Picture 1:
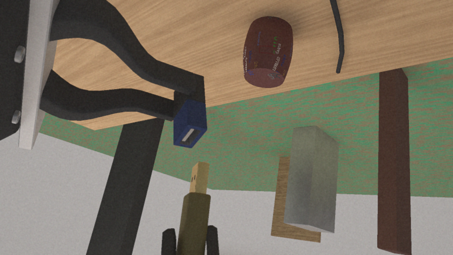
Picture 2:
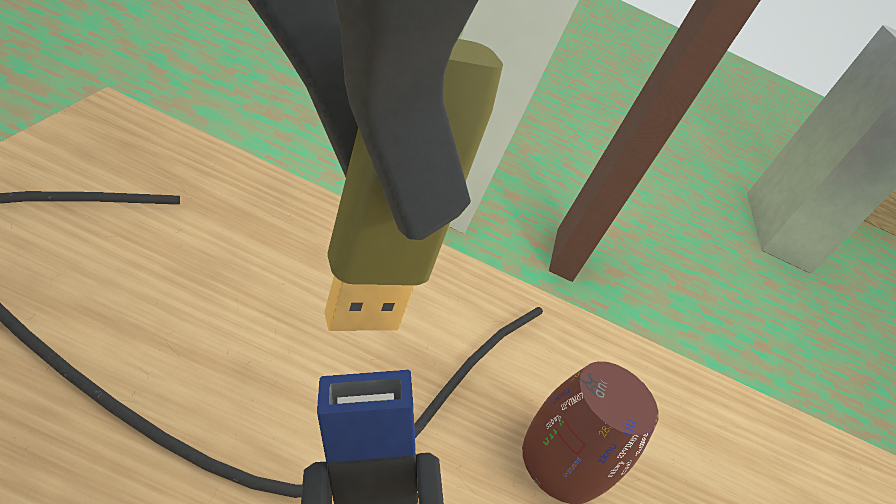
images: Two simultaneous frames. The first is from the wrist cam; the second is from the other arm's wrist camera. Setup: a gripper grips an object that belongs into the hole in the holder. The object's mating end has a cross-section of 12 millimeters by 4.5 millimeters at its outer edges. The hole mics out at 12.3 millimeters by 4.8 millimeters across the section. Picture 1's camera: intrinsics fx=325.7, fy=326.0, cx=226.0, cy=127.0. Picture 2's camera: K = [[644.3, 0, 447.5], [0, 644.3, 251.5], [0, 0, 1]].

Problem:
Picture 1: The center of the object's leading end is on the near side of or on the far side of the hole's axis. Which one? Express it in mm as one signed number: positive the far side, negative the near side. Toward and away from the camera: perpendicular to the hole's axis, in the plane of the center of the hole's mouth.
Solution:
+2

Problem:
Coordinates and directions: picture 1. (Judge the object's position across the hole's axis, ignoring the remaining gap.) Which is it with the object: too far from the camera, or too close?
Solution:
Too far from the camera, 2 mm.

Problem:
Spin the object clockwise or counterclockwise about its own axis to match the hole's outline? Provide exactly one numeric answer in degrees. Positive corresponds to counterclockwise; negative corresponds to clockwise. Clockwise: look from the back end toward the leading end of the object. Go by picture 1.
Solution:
-12

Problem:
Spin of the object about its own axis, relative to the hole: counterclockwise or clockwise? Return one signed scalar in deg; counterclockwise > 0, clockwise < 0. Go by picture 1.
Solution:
+12

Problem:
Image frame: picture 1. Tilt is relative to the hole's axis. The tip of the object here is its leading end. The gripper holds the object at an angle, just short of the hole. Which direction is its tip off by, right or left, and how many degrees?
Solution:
Right, 10 degrees

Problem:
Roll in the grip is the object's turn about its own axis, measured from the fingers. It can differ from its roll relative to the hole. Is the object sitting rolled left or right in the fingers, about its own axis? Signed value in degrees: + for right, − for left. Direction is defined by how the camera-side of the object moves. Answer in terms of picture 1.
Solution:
+14

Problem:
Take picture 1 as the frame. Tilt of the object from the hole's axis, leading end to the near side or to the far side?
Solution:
Near side

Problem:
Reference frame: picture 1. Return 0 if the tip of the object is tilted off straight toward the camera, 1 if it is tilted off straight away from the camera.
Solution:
0

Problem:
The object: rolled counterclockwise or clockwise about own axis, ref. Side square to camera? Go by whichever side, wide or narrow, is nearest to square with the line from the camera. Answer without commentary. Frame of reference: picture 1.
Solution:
Clockwise

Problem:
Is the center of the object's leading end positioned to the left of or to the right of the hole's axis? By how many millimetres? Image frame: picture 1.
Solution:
4 mm right

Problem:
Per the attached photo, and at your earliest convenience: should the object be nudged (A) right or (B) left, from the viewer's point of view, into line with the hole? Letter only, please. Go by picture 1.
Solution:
B
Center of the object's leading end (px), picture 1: (200, 165)
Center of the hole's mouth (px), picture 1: (189, 137)
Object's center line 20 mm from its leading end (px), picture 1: (194, 217)
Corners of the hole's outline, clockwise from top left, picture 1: (190, 128), (201, 130), (189, 145), (178, 143)
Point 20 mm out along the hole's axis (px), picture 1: (191, 182)
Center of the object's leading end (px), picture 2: (361, 321)
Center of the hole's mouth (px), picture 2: (365, 391)
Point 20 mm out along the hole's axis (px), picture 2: (355, 302)
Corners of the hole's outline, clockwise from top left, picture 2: (329, 383), (400, 378), (401, 399), (328, 404)
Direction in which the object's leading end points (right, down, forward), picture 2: [-0.30, 0.76, 0.57]
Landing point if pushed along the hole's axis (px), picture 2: (367, 371)
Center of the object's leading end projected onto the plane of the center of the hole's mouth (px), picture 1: (199, 139)

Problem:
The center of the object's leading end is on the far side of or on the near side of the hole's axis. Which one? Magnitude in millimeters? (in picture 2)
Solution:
4 mm to the far side

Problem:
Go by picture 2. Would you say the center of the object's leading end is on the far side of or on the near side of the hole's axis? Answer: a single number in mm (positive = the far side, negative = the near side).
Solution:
+4
